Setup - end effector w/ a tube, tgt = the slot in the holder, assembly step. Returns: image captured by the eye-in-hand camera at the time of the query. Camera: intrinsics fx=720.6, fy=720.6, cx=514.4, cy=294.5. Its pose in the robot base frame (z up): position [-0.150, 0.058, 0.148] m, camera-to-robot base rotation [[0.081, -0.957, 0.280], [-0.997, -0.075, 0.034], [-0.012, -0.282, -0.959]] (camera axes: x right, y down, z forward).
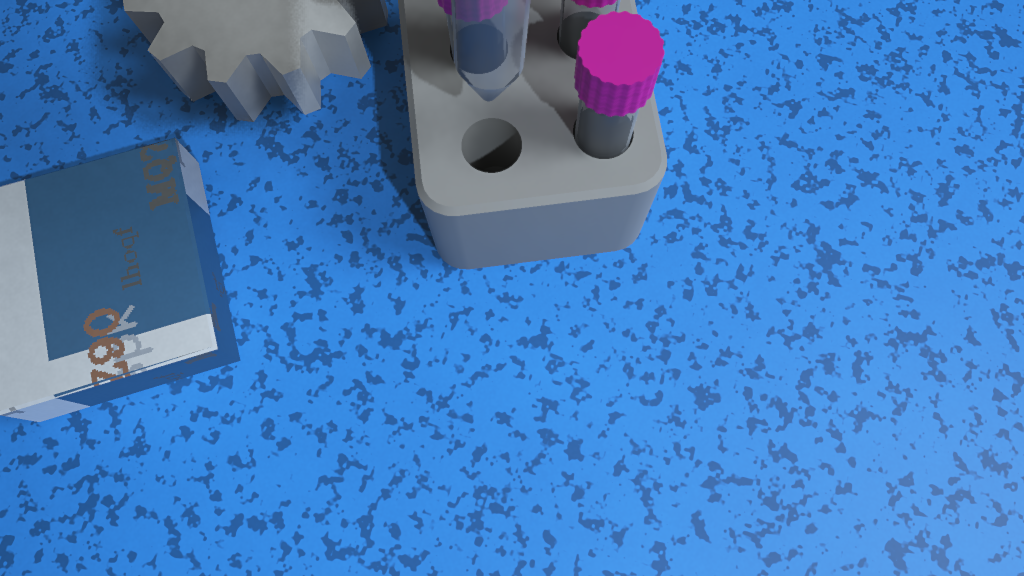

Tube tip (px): [488, 94]
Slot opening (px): [491, 145]
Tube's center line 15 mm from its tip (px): [490, 33]
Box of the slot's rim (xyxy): [461, 118, 522, 172]
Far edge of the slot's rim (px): [489, 118]
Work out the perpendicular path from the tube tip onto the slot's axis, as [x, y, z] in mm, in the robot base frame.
[-0.1, 0.2, 0.0]
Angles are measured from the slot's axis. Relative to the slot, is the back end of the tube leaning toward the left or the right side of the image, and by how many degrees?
Toward the right side, 3 degrees
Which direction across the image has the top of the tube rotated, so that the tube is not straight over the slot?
Right
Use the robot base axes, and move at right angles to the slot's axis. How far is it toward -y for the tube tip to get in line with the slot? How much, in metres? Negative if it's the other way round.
-0.0002
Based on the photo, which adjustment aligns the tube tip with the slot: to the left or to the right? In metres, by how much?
0.0002 m left
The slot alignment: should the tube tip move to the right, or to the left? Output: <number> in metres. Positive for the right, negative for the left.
-0.0002
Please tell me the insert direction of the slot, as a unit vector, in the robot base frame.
[0.00, 0.00, -1.00]
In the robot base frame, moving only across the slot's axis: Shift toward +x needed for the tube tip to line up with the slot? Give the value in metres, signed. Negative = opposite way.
-0.0001
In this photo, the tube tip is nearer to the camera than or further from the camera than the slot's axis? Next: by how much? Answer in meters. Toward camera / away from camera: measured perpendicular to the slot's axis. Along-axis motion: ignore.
0.0001 m further
